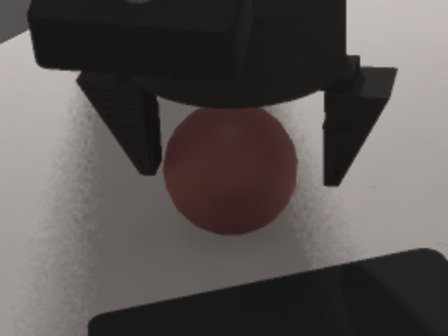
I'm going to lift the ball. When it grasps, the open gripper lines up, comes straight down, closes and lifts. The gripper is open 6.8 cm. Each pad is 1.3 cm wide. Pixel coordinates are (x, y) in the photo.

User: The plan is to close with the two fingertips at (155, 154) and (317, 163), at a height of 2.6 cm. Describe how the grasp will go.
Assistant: It's held firmly, and lifts cleanly.
